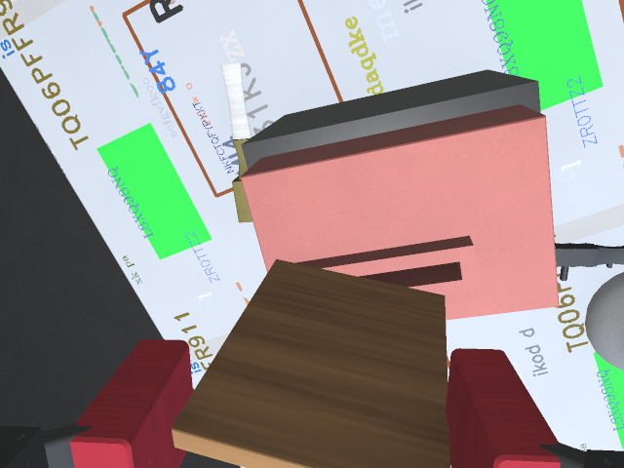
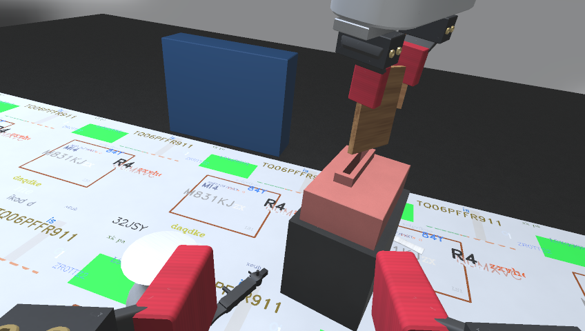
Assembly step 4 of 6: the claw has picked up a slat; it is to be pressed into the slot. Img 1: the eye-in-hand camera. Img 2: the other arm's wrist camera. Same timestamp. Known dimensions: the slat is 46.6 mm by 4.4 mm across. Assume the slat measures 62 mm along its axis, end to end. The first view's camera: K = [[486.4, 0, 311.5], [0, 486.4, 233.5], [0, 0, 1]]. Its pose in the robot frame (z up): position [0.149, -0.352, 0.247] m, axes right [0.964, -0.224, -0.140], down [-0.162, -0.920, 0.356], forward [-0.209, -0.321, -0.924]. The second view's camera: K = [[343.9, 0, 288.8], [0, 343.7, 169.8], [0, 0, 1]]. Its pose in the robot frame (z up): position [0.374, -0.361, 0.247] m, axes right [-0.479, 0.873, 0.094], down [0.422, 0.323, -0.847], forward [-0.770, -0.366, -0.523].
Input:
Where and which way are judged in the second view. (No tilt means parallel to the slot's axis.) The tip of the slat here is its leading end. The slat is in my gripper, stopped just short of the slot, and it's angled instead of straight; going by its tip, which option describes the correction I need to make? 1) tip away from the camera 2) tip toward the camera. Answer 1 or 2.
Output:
1
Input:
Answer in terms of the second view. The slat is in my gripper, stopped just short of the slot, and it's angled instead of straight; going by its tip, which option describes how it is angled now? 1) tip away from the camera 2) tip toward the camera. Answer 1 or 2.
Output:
2
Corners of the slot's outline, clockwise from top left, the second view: x=362, y=147, x=369, y=150, x=349, y=174, x=342, y=172
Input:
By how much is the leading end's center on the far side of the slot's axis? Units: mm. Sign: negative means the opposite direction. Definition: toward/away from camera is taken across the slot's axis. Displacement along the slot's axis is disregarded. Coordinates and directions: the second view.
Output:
3
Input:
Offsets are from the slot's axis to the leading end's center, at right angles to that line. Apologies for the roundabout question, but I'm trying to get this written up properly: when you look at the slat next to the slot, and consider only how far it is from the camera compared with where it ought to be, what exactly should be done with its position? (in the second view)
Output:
Move it closer to the camera
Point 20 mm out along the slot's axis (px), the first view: x=376, y=317
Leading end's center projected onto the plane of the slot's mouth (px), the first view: x=359, y=266
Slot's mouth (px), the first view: x=377, y=282
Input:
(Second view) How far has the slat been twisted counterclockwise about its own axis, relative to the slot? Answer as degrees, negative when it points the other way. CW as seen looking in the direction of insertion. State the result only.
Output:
-20
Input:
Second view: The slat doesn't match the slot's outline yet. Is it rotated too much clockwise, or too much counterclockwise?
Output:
It's rotated too much clockwise.
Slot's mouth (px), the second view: x=356, y=160
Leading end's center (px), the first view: x=357, y=283
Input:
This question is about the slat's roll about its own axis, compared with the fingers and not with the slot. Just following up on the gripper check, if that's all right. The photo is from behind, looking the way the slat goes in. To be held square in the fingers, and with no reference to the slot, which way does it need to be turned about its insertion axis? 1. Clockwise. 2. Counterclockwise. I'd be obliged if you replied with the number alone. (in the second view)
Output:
2
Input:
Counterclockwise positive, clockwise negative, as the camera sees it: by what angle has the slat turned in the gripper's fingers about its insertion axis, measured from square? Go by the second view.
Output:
-7°
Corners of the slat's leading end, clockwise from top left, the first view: x=276, y=258, x=444, y=294, x=441, y=308, x=275, y=272
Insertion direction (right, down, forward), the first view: [0.14, -0.36, 0.92]
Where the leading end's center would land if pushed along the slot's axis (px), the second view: x=365, y=160
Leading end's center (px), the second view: x=368, y=148
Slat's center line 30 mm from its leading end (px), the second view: x=376, y=110
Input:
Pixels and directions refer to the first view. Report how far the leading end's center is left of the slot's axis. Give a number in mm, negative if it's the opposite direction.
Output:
6
